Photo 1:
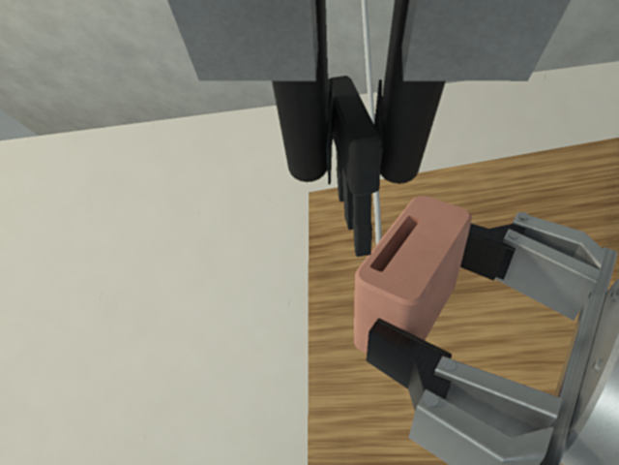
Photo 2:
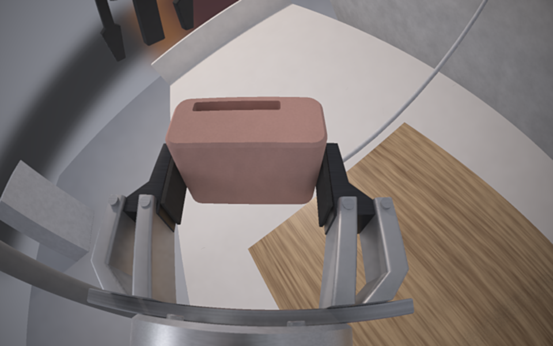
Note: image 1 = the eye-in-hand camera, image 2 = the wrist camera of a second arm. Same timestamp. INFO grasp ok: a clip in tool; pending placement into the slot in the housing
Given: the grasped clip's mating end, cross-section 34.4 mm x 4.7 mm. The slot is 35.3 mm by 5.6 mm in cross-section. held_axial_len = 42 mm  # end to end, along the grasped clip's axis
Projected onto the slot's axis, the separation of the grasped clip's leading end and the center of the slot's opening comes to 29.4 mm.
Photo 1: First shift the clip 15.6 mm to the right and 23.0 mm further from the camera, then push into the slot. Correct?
No. Roll the clip 42 deg clockwise, as seen from its tail end. Then make that move, and slide it straight in.

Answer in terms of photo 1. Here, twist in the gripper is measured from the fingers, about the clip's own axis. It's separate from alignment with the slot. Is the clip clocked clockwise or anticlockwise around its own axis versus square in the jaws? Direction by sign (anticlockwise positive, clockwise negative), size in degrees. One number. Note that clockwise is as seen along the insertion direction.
+12
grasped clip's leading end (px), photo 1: (353, 223)
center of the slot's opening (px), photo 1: (396, 242)
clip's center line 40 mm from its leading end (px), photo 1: (350, 111)
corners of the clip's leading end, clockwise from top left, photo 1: (337, 196), (351, 194), (371, 254), (356, 257)
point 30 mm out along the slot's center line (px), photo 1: (402, 181)
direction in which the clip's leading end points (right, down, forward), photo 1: [0.08, 0.74, 0.67]
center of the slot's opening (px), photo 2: (235, 105)
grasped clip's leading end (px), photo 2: (154, 41)
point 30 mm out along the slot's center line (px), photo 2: (227, 38)
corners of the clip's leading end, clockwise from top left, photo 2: (114, 58), (188, 24), (194, 27), (117, 62)
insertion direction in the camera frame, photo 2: [0.00, 0.57, 0.82]
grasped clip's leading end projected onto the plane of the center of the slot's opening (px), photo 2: (173, 101)
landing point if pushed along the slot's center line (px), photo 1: (352, 282)

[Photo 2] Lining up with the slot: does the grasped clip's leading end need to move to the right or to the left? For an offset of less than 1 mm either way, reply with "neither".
right

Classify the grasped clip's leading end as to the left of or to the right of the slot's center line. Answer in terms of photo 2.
left
